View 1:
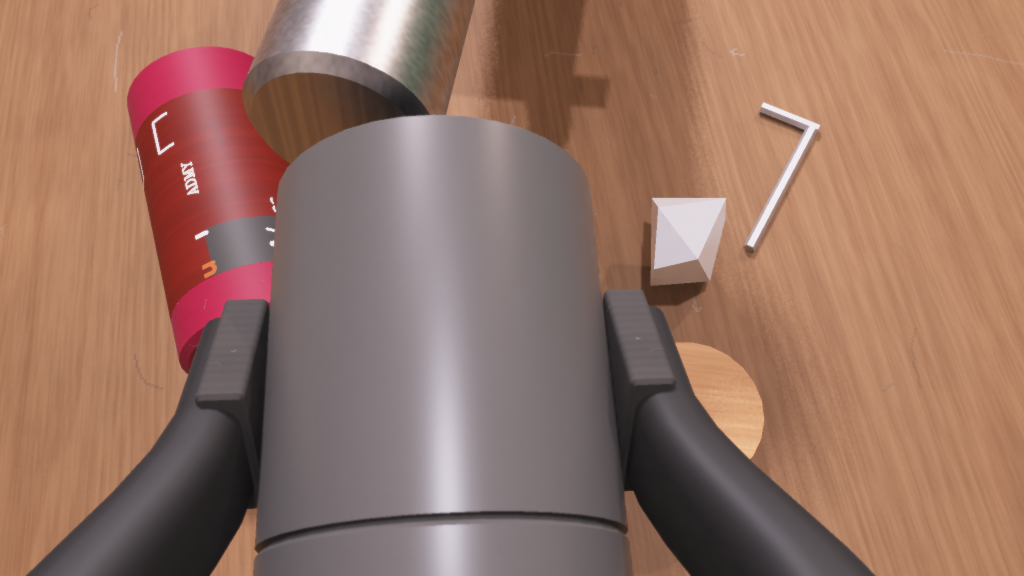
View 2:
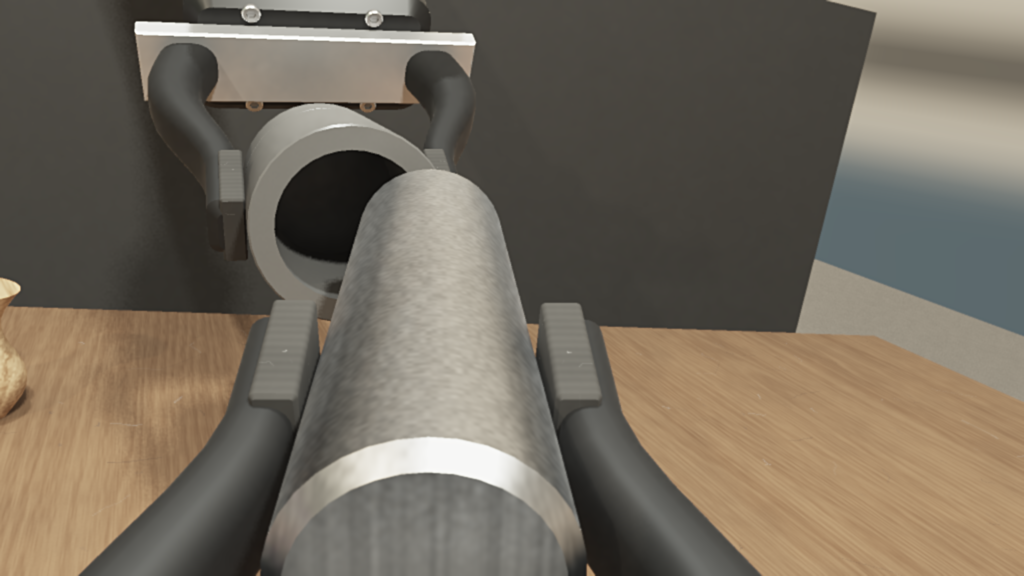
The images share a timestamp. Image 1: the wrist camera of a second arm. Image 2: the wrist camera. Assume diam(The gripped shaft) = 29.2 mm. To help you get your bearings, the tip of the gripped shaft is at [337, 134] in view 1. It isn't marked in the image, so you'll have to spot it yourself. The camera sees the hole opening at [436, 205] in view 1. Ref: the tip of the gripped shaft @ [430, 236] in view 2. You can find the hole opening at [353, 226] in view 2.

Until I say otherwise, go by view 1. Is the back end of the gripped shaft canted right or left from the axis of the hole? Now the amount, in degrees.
Right, 13 degrees

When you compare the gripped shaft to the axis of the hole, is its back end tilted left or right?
Right
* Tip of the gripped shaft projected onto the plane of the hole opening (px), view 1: [335, 207]
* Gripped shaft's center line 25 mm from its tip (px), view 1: [377, 15]

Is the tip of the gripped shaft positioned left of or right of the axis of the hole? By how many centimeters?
Left, 1.4 cm

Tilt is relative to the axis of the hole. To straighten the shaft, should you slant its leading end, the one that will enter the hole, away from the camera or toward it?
away

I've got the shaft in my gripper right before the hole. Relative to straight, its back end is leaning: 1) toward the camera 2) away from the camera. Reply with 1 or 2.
2
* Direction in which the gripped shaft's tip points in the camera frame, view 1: [-0.16, 0.86, -0.49]
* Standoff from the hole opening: 1.2 cm
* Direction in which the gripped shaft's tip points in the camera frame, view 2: [-0.09, -0.34, 0.93]
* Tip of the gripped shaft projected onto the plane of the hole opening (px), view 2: [418, 225]
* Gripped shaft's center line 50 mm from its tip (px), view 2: [429, 331]

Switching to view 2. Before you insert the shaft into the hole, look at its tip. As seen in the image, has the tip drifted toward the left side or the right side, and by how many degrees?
The right side, 13 degrees

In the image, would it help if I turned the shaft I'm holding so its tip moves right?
No
